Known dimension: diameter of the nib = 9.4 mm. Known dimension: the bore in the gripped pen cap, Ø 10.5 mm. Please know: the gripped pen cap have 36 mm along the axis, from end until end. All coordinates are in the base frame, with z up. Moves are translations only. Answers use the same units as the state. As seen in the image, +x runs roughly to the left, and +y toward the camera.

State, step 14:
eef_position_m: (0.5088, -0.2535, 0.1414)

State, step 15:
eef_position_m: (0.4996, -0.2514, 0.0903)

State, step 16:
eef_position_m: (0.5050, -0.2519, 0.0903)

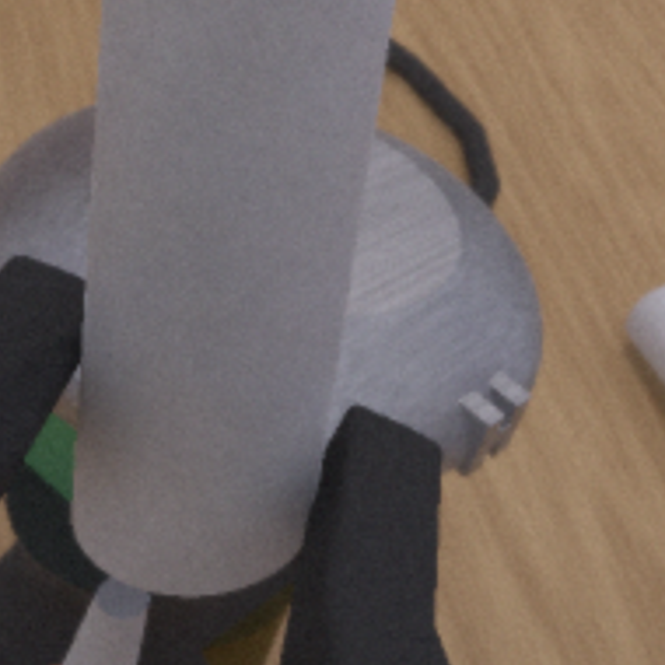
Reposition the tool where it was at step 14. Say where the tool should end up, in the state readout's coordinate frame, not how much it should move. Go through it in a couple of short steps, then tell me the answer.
Now at (0.5050, -0.2519, 0.0903)
Move by (0.0038, -0.0016, 0.0511)
x: 0.5050 + 0.0038 = 0.5088
y: -0.2519 - 0.0016 = -0.2535
z: 0.0903 + 0.0511 = 0.1414
Answer: (0.5088, -0.2535, 0.1414)
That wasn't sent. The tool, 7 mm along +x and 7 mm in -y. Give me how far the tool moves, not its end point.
(0.0070, -0.0070, 0.0000)
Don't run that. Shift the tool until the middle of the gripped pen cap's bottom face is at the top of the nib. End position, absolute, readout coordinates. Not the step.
(0.5072, -0.2508, 0.0840)
